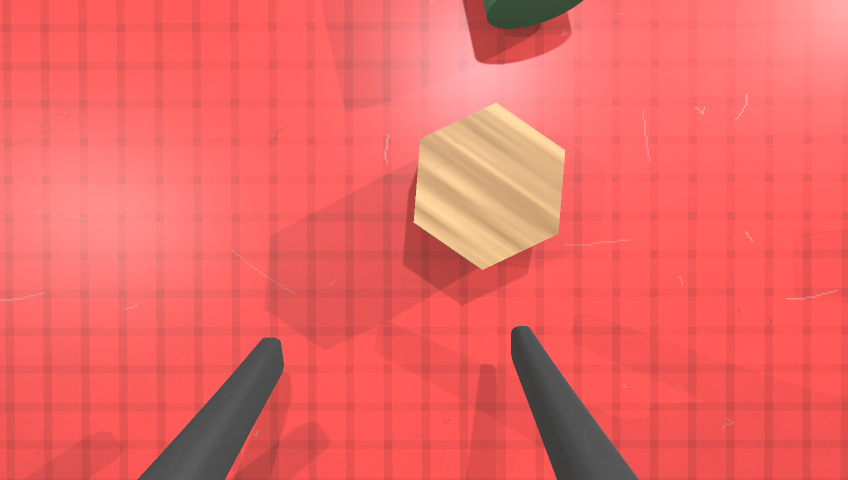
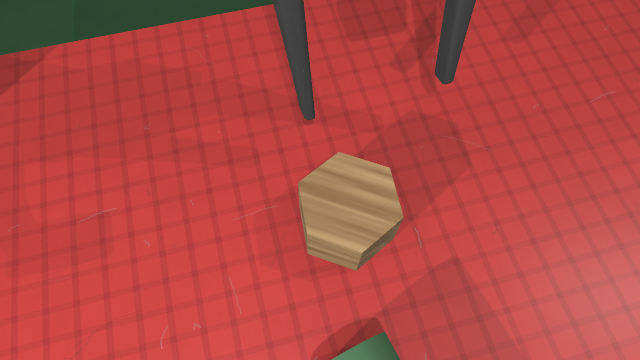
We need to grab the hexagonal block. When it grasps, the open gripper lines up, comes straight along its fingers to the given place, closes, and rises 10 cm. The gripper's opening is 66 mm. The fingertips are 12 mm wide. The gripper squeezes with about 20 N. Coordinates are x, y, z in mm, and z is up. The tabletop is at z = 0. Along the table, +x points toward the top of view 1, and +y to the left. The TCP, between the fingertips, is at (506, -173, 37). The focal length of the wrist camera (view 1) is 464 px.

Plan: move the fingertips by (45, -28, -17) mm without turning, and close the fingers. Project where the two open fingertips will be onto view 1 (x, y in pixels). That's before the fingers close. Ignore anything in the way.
(385, 200) and (589, 191)

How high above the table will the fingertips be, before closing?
20 mm

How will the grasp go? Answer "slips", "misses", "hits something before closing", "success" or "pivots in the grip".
success

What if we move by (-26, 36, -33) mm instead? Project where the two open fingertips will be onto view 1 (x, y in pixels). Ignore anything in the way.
(210, 401) and (393, 393)
